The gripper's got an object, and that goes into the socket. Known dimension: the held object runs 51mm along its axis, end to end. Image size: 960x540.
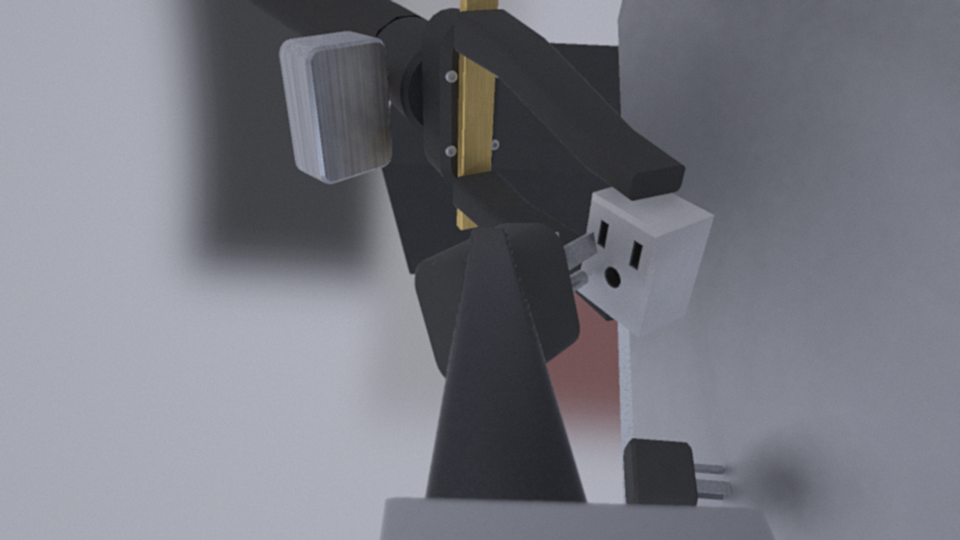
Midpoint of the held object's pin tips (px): (579, 258)
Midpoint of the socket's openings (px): (615, 260)
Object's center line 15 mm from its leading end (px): (547, 276)
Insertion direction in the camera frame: [0.83, -0.29, 0.47]
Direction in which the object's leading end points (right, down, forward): [0.69, -0.36, 0.63]
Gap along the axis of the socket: 2.9 mm
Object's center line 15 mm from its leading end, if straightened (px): (539, 273)
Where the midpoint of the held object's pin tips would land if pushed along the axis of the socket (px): (586, 255)
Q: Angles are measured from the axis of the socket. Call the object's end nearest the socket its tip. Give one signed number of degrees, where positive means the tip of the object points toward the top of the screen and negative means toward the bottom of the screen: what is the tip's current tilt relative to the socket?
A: 7
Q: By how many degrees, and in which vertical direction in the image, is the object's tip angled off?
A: 7° up
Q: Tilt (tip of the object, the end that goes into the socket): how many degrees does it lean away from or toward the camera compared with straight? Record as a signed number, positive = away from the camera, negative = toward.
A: 11°
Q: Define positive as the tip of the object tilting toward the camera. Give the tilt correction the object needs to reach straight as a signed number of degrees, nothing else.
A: 11
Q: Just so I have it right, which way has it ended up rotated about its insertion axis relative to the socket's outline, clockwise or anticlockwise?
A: Anticlockwise
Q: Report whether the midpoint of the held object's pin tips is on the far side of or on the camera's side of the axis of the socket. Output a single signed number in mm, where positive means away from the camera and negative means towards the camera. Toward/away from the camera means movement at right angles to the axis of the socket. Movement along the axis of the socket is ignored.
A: 11.4
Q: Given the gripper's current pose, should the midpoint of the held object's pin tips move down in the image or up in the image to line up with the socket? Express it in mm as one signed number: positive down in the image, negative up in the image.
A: 4.2
